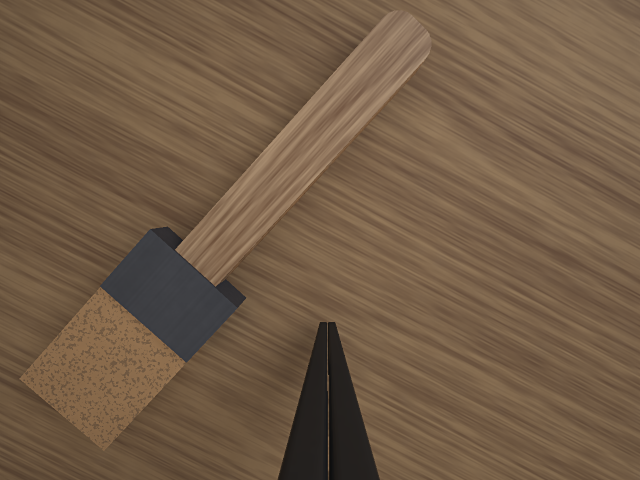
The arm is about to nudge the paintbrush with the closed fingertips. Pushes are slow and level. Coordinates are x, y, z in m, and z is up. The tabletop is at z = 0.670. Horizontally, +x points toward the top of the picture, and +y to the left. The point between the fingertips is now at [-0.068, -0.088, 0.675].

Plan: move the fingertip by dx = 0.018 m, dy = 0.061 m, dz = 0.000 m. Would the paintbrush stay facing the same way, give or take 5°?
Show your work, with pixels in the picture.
The push goes from [327, 334] to [153, 284].
In the picture, it goes mostly left.
The center of mass is at [206, 260].
The push's line passes below the center of mass.
Pushing left, below the center of mass, turns it clockwise.
Answer: No.
